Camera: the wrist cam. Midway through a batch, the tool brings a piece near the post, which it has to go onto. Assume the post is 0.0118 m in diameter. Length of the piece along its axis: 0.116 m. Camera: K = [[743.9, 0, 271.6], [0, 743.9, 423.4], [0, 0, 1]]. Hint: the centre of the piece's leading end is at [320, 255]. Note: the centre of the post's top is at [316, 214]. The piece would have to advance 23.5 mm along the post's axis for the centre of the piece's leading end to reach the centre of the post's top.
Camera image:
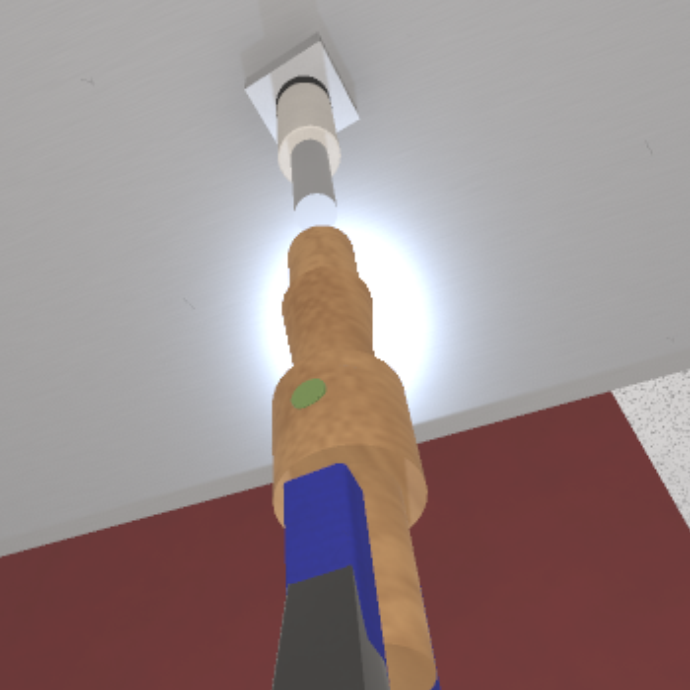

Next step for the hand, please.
It's lined up and straight, so push it straight on.
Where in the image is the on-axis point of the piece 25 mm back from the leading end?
[327, 309]
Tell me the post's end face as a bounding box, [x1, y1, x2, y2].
[294, 193, 337, 233]
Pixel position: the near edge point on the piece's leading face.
[317, 225]
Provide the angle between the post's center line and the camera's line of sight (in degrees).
25.2
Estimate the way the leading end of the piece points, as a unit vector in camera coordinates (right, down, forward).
[-0.01, -0.65, 0.76]
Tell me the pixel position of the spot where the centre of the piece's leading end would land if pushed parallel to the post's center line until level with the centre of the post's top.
[316, 214]
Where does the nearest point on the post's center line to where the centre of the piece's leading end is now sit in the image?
[320, 255]
